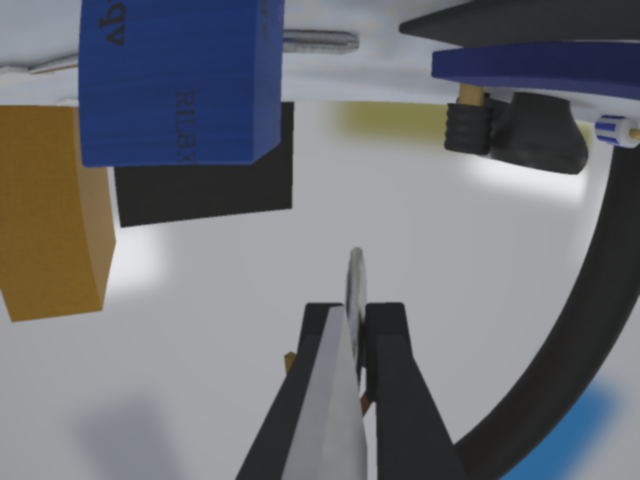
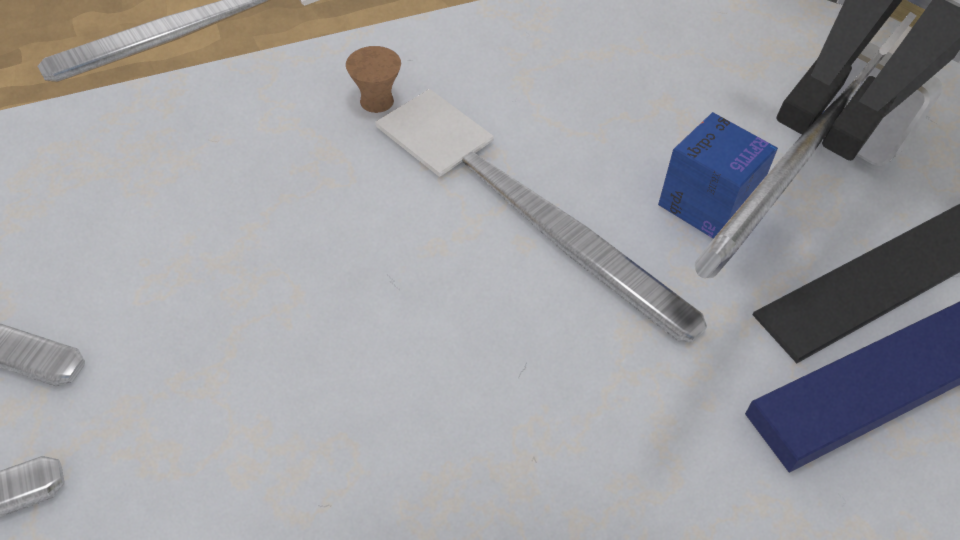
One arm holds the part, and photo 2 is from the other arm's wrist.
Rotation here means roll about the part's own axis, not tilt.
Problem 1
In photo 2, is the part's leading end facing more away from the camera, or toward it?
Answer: Toward

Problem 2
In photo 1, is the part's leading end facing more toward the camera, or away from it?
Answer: Away

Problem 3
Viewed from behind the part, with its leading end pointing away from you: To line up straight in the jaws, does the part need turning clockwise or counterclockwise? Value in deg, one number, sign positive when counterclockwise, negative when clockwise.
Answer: -8
